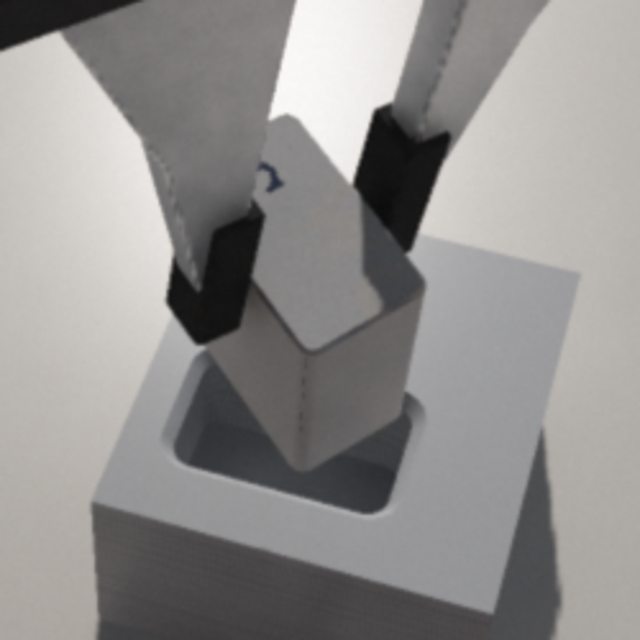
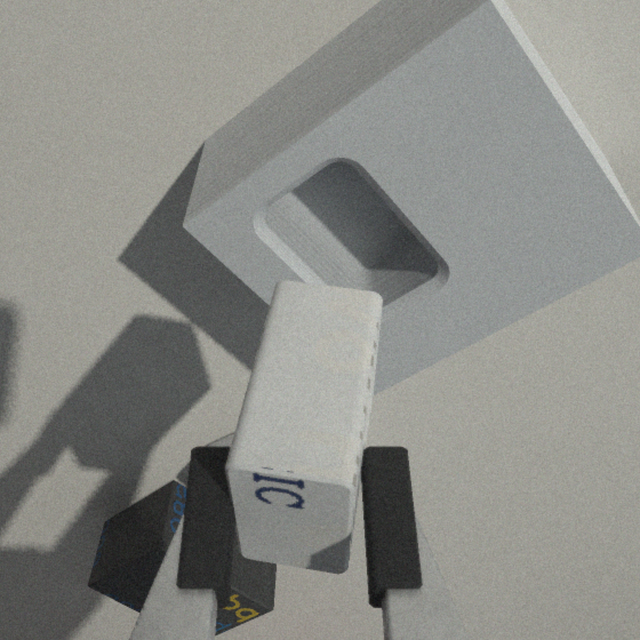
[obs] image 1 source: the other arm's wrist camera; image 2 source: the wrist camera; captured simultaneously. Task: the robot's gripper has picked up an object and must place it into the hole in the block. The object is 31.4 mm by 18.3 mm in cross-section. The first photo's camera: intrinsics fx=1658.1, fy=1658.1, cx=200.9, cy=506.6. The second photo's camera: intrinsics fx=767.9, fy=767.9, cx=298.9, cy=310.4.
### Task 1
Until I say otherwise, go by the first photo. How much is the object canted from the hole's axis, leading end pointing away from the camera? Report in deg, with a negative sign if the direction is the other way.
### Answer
+12
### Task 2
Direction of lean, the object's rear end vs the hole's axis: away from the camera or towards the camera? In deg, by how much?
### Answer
Towards, 12°
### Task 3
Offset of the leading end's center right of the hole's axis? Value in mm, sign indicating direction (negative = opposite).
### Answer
-1.5
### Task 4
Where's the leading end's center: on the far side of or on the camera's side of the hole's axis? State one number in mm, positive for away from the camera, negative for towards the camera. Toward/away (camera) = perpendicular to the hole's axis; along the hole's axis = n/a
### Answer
-5.9
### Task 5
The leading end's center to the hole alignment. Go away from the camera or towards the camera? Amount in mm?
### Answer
Away, 5.9 mm
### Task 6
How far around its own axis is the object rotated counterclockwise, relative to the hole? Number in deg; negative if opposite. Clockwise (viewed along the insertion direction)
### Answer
-40
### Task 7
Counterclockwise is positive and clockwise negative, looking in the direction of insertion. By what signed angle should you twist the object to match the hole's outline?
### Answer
+40°
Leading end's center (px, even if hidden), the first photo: [291, 362]
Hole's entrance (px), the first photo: [294, 428]
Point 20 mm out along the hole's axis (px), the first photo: [303, 347]
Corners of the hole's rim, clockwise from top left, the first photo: [209, 349], [418, 404], [384, 513], [166, 453]
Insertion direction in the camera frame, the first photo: [-0.02, 0.56, 0.83]
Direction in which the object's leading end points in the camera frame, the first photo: [0.02, 0.38, 0.93]
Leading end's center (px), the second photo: [327, 342]
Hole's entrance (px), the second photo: [353, 249]
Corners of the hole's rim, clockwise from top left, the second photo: [255, 221], [343, 159], [446, 277], [361, 325]
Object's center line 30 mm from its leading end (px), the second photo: [297, 490]
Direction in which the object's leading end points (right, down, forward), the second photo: [0.18, -0.74, 0.64]
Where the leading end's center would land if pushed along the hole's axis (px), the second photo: [328, 263]
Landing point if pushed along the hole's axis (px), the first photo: [281, 457]
